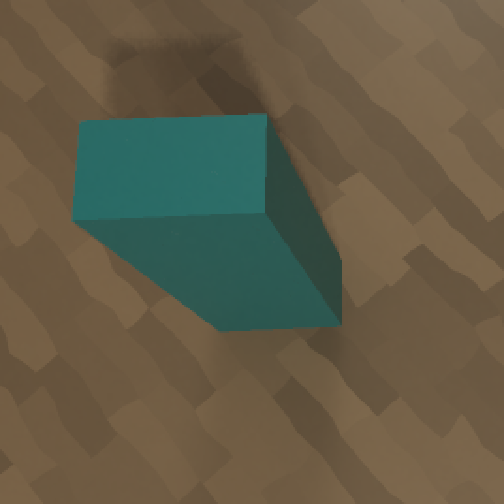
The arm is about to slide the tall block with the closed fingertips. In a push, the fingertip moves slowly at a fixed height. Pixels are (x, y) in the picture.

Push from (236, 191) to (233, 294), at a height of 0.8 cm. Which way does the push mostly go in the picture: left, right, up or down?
down

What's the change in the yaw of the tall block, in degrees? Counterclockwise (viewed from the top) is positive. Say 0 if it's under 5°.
44
